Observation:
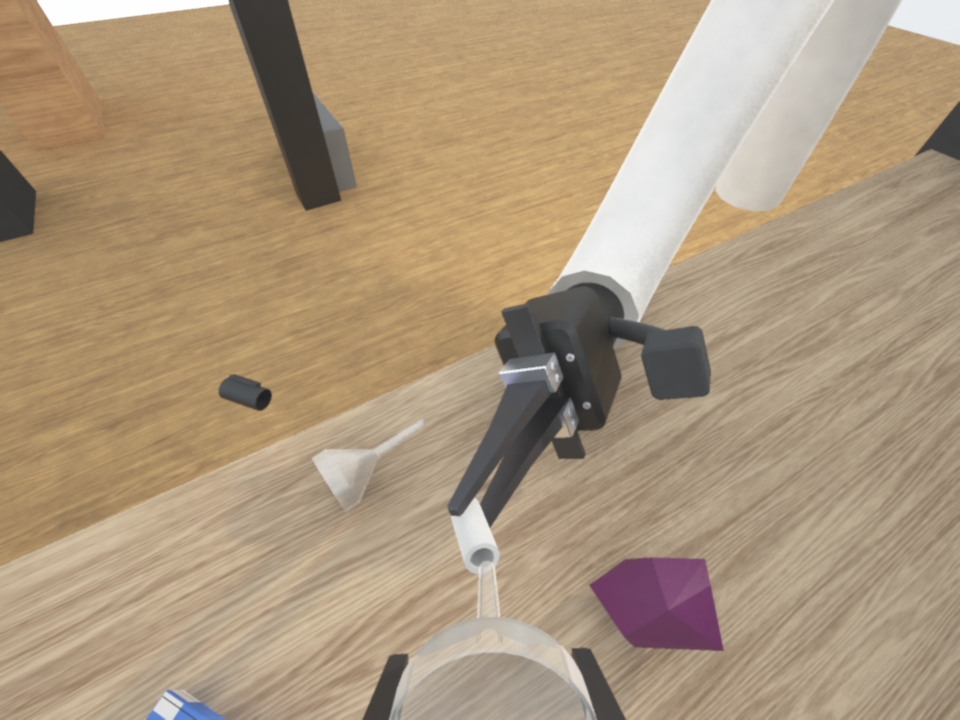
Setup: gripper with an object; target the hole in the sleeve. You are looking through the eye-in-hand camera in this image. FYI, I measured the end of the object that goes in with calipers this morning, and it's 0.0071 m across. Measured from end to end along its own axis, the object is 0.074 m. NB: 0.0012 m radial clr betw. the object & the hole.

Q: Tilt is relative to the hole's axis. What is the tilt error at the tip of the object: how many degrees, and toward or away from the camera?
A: 20.0° away from the camera

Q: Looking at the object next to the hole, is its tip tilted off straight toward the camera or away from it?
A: Its tip is tilted off away from the camera.

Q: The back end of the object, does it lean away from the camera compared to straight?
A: No

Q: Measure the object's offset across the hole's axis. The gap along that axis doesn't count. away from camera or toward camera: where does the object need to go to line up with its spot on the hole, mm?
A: away from camera, 4 mm

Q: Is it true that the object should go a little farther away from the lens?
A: Yes

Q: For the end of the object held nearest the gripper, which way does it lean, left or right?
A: left

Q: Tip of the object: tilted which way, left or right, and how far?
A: 8.3° to the right

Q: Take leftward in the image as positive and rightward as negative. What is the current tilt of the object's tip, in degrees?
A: -8.3°
